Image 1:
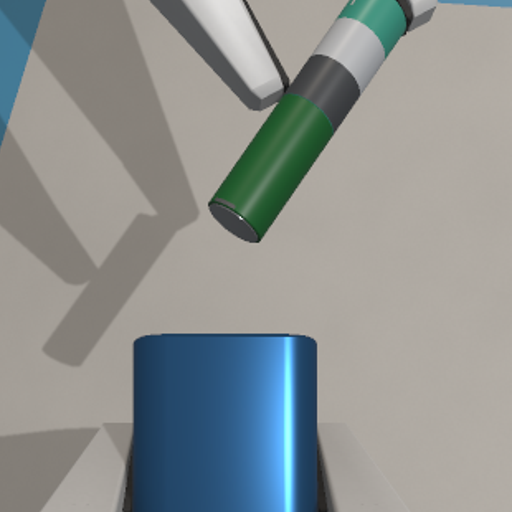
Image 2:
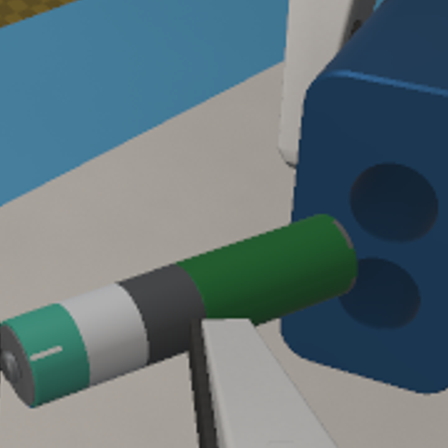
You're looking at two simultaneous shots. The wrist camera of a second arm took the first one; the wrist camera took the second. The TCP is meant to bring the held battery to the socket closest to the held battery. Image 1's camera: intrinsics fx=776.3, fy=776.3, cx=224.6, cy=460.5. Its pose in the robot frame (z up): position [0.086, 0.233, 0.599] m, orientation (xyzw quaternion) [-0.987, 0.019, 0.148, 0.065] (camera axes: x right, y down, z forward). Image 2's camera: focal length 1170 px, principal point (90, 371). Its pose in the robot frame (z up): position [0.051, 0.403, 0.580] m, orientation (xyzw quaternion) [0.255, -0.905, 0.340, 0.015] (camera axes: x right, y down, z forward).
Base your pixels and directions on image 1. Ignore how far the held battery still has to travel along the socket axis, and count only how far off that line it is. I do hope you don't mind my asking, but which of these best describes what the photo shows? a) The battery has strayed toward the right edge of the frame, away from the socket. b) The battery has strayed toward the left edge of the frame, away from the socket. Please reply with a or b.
a
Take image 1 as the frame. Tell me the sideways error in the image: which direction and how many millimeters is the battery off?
Right, 2 mm
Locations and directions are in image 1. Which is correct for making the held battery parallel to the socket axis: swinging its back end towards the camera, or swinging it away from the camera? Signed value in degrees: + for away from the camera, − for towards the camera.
-1.8
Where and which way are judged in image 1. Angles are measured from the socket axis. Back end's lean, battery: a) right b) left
a
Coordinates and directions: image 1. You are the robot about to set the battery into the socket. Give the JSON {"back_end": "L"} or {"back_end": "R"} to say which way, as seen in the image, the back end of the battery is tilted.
{"back_end": "R"}
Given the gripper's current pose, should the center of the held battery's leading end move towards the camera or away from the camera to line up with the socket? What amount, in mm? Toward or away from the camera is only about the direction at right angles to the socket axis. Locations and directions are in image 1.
3 mm away
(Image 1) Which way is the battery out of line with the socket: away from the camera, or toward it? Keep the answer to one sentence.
It is out of line toward the camera.
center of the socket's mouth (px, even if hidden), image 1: (221, 353)
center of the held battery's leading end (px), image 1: (233, 224)
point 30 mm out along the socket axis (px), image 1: (221, 177)
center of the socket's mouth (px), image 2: (393, 204)
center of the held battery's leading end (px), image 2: (333, 253)
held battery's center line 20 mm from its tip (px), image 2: (197, 301)
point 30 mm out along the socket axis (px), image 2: (320, 318)
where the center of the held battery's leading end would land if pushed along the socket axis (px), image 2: (383, 179)
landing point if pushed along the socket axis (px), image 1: (233, 350)
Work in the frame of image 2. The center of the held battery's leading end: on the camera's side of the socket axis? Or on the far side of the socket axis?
camera's side
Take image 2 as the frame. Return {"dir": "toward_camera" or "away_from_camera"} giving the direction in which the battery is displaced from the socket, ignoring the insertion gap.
{"dir": "toward_camera"}
